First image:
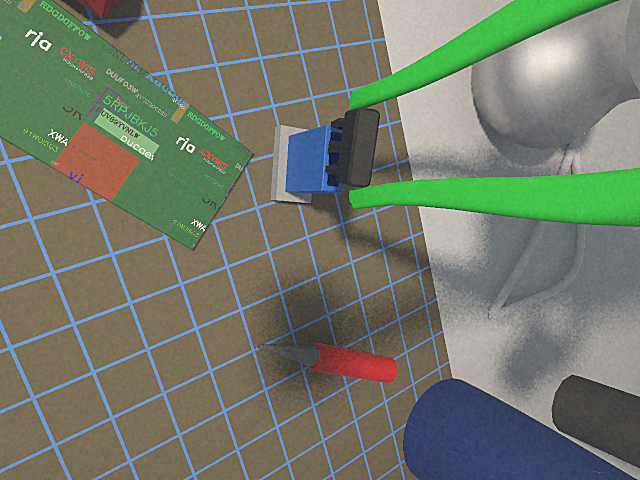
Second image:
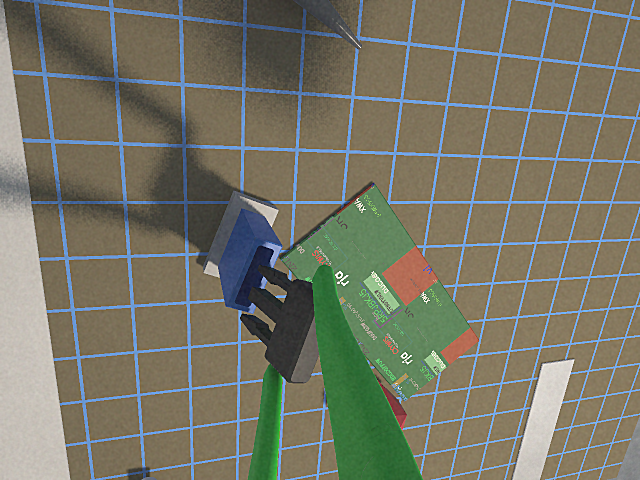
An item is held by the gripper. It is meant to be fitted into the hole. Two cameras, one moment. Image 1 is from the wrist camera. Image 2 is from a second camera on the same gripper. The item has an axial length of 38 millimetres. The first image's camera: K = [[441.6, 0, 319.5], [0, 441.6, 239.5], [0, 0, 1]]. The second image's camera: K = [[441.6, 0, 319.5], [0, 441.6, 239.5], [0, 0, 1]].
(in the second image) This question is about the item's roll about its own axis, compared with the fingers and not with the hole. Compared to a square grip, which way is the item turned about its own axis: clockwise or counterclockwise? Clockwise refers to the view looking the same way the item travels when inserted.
clockwise
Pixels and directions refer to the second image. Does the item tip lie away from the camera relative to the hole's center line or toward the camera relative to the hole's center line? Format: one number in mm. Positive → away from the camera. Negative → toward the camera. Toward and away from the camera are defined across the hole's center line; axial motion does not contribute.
5
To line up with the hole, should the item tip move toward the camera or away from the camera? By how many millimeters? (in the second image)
5 mm toward
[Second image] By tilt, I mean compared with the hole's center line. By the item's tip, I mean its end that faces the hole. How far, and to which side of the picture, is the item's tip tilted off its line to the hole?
17° to the left
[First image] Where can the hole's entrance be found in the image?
(334, 159)
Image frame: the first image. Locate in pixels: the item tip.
(334, 147)
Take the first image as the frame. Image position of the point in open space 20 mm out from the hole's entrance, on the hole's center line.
(361, 155)
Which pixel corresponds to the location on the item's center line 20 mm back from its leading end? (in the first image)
(348, 147)
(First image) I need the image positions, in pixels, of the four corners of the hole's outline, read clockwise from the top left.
(330, 131), (342, 133), (338, 187), (326, 185)
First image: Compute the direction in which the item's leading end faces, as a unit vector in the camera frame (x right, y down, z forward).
[-0.24, -0.21, 0.95]
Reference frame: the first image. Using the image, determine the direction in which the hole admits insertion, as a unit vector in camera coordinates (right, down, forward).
[-0.49, -0.08, 0.87]
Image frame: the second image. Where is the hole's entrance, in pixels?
(254, 276)
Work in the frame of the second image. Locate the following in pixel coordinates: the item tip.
(256, 293)
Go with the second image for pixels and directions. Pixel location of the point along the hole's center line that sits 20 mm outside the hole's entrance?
(263, 302)
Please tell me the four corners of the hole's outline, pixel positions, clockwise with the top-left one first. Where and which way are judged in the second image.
(258, 244), (274, 250), (249, 307), (233, 303)
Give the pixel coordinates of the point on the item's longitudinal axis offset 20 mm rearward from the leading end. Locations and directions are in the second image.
(283, 316)
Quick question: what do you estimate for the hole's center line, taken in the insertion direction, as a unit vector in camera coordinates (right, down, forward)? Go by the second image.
[-0.28, -0.33, 0.90]
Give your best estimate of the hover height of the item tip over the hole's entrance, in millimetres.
3
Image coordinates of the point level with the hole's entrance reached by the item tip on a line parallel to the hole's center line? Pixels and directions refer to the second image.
(255, 290)
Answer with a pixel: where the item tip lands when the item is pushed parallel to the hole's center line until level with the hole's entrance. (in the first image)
(331, 147)
